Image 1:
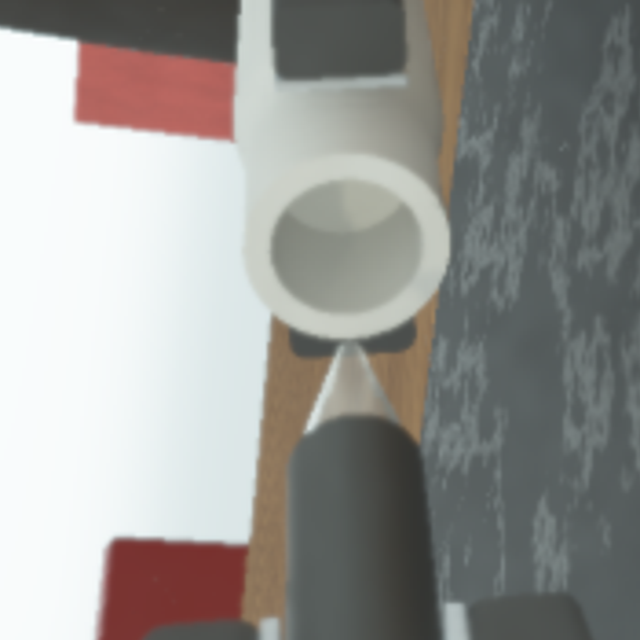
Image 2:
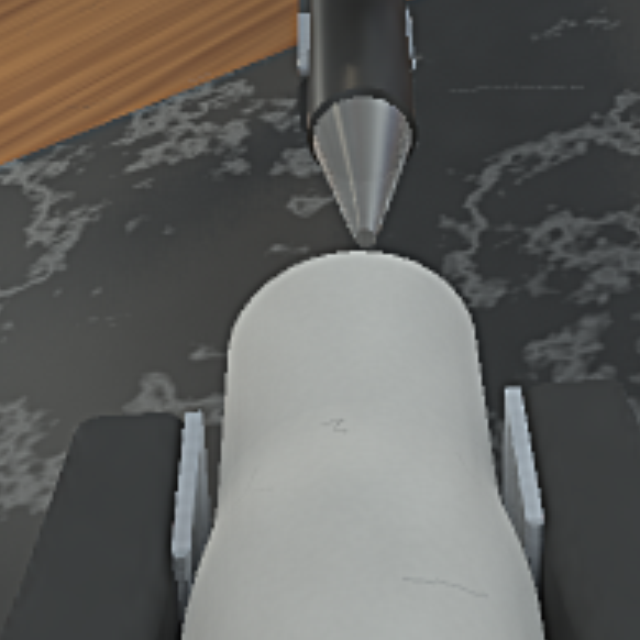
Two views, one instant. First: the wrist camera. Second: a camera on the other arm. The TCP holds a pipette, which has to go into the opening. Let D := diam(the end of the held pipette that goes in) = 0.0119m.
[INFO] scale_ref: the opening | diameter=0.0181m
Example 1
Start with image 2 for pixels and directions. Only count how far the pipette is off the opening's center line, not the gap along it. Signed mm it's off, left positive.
-1.8 mm
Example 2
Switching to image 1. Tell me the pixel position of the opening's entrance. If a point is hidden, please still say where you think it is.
[346, 248]
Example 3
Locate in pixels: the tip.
[349, 350]
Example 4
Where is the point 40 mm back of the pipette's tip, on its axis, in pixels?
[361, 593]
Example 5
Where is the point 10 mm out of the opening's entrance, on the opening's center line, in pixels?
[349, 290]
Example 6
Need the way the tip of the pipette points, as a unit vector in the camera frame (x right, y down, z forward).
[-0.12, -0.38, 0.92]
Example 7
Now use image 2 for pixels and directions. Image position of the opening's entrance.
[353, 355]
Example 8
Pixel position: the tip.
[365, 238]
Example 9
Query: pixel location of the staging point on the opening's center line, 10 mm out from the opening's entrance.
[351, 295]
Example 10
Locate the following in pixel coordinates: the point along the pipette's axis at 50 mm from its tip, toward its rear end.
[358, 29]
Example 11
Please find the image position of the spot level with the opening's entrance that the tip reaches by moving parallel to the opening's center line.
[371, 352]
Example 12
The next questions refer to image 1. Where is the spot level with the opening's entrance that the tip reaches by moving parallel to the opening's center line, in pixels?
[344, 261]
